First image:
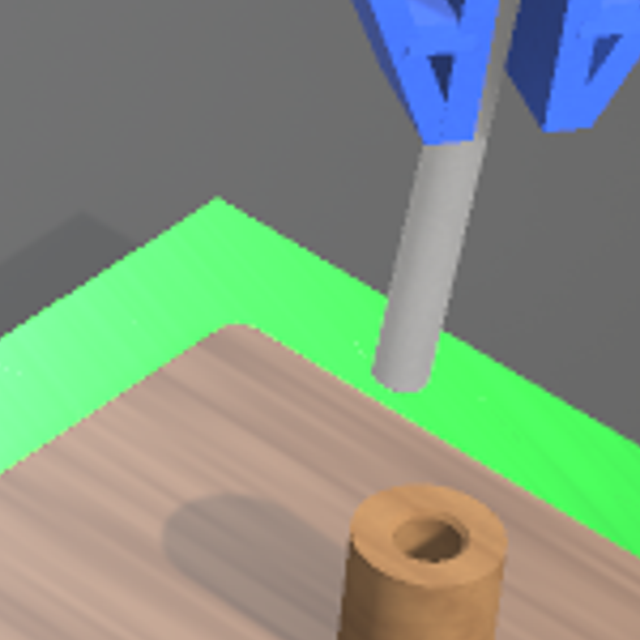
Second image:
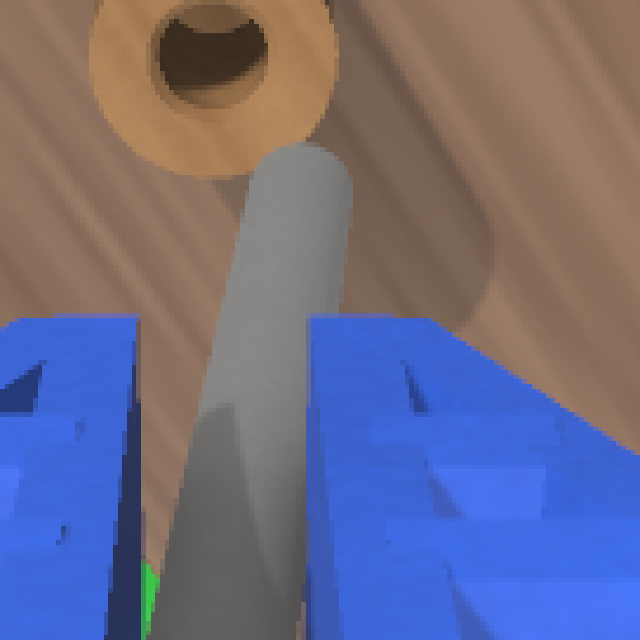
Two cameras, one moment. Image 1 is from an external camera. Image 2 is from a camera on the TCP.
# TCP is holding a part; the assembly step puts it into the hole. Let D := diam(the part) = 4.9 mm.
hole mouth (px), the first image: (428, 535)
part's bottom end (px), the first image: (399, 378)
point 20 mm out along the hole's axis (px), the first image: (450, 357)
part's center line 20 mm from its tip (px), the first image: (442, 193)
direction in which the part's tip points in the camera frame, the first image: [-0.04, 0.81, 0.58]
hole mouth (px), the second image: (213, 59)
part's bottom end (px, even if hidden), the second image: (301, 189)
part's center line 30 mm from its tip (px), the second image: (248, 492)
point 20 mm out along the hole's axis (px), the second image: (211, 199)
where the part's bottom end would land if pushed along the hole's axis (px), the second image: (292, 65)
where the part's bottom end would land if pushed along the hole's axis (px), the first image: (380, 538)

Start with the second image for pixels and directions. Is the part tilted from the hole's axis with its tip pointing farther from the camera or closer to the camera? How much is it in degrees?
0 deg

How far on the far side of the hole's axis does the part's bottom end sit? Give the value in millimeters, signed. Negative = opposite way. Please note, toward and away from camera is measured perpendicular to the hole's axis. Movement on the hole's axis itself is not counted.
0

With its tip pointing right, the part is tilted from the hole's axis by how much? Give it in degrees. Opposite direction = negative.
5

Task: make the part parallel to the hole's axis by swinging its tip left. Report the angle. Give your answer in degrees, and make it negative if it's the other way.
5
